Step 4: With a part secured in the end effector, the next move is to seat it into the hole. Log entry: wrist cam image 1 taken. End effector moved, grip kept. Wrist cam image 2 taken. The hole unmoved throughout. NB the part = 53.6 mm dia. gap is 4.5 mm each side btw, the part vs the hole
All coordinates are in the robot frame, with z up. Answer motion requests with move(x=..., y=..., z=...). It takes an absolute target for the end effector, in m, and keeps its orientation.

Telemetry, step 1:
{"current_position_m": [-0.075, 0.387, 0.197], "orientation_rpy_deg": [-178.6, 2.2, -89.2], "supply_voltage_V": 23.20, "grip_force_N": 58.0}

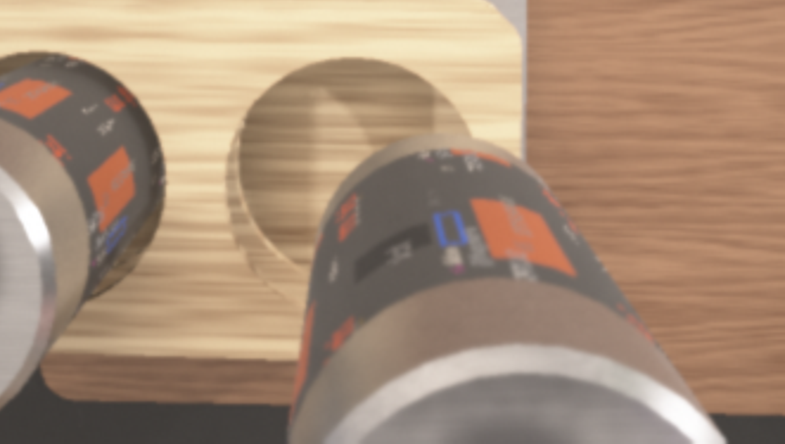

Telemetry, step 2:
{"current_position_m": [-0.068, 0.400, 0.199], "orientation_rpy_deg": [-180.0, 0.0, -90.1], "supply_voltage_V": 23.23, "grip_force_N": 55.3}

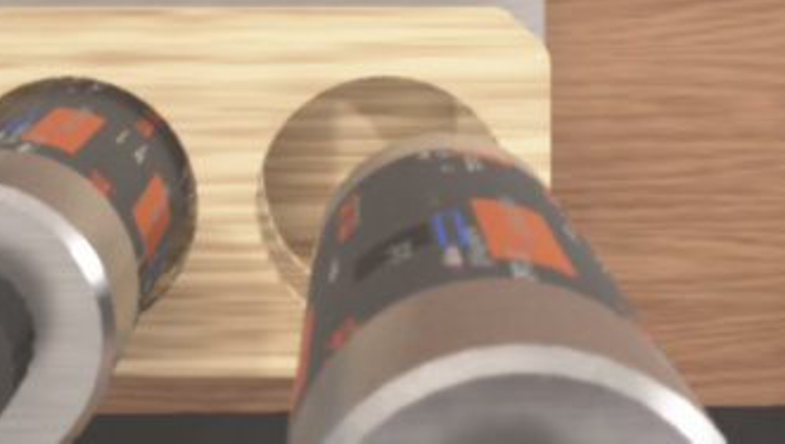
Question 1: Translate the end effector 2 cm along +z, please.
move(x=-0.068, y=0.400, z=0.219)
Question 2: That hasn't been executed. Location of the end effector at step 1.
[-0.075, 0.387, 0.197]
